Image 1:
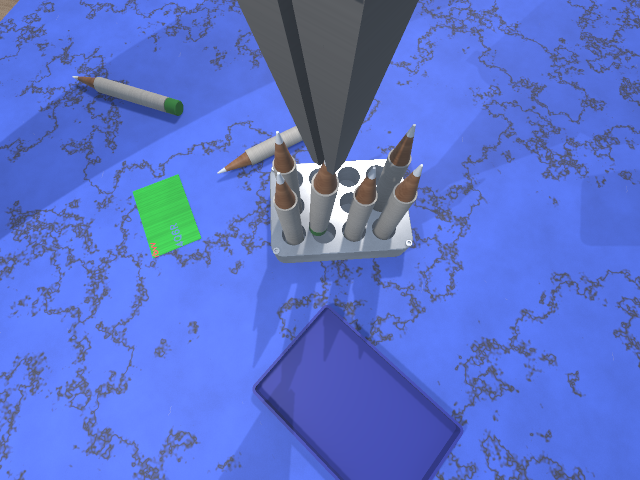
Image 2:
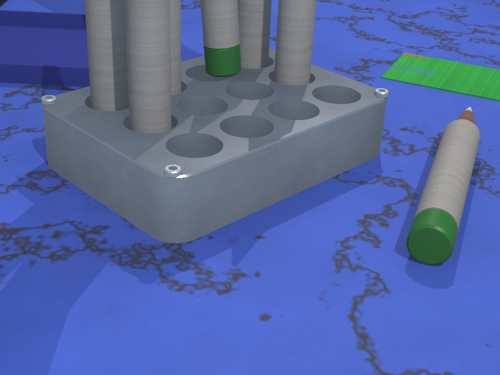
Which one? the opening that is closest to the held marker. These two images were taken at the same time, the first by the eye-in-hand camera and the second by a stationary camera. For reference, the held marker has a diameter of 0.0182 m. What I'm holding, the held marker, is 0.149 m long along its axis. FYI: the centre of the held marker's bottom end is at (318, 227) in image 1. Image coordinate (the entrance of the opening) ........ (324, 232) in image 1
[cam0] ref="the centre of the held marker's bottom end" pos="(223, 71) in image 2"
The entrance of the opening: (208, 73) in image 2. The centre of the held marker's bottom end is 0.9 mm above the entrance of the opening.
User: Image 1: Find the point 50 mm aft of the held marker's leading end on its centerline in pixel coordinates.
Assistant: (320, 211)
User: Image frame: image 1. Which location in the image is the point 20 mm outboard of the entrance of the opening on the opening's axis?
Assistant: (324, 225)
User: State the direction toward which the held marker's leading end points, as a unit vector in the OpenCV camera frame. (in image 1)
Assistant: [-0.05, 0.22, 0.97]
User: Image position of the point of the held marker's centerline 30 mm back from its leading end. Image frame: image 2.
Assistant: (219, 13)
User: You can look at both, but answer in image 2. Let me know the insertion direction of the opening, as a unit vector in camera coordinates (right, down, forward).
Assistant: [-0.04, 0.88, 0.48]
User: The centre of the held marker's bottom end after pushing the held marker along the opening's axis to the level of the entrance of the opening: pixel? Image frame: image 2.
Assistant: (223, 73)
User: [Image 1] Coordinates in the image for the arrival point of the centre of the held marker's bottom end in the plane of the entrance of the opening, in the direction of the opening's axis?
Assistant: (318, 227)
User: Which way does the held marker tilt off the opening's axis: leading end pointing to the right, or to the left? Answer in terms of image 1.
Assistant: Left
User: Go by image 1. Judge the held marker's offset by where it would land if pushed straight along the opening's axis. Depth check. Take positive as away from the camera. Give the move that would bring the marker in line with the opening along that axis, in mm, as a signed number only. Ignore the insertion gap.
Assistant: -4.4
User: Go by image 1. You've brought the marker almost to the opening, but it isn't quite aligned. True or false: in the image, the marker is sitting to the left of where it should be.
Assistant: True
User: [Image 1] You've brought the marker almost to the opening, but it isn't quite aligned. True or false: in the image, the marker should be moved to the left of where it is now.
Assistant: False
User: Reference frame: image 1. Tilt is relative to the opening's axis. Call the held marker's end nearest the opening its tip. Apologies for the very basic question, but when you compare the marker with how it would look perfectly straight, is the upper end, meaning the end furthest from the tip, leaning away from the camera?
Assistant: No
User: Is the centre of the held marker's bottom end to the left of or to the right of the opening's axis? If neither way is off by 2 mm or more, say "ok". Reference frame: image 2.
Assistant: Right
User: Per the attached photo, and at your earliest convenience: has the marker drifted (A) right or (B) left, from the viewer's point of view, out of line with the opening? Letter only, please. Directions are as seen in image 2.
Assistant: A
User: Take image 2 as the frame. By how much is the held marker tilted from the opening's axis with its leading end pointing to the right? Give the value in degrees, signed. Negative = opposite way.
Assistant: 5
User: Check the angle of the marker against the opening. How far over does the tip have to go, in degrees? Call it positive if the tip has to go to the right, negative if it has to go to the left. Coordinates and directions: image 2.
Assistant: -5°
